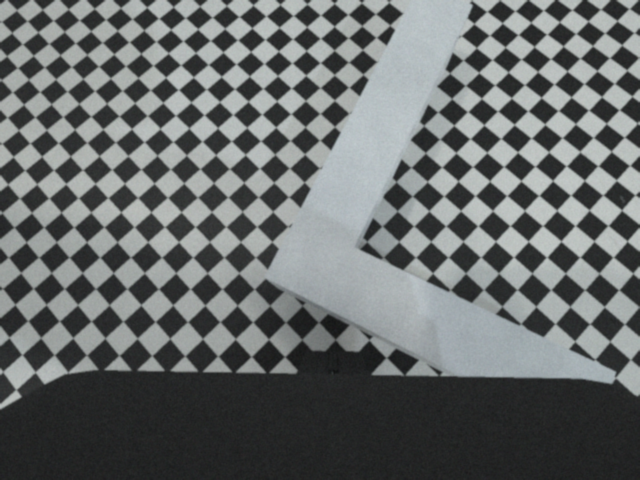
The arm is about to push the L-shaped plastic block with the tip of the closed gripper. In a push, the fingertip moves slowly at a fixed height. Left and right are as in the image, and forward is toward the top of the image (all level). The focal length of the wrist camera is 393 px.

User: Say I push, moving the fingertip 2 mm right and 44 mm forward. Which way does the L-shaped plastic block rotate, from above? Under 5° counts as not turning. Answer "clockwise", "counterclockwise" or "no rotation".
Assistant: clockwise

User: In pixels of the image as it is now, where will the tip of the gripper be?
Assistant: (336, 249)

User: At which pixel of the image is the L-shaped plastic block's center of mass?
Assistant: (401, 223)

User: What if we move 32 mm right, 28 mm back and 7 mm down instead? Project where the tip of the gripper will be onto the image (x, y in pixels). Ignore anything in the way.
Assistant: (421, 446)
